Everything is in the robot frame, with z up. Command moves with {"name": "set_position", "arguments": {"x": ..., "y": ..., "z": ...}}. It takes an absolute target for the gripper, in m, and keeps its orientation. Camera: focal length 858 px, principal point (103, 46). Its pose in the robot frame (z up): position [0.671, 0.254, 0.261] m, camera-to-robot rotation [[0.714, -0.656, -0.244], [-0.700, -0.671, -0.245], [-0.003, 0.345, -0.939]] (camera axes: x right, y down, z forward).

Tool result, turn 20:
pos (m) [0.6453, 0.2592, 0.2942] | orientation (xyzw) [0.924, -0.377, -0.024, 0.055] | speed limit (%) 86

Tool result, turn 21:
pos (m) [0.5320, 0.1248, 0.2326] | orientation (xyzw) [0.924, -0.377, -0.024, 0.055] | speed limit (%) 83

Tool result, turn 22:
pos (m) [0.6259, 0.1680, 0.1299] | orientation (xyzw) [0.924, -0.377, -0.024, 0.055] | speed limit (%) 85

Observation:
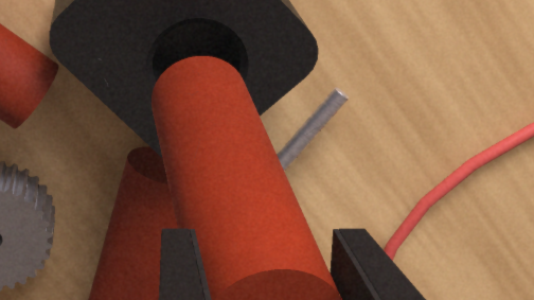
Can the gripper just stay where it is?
{"name": "set_position", "arguments": {"x": 0.6259, "y": 0.1680, "z": 0.1299}}

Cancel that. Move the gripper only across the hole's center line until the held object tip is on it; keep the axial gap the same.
{"name": "set_position", "arguments": {"x": 0.6270, "y": 0.1664, "z": 0.1299}}

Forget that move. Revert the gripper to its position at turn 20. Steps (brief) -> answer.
Now at [0.6259, 0.1680, 0.1299]
Move by [0.0194, 0.0912, 0.1643]
x: 0.6259 + 0.0194 = 0.6453
y: 0.1680 + 0.0912 = 0.2592
z: 0.1299 + 0.1643 = 0.2942
Final answer: {"name": "set_position", "arguments": {"x": 0.6453, "y": 0.2592, "z": 0.2942}}
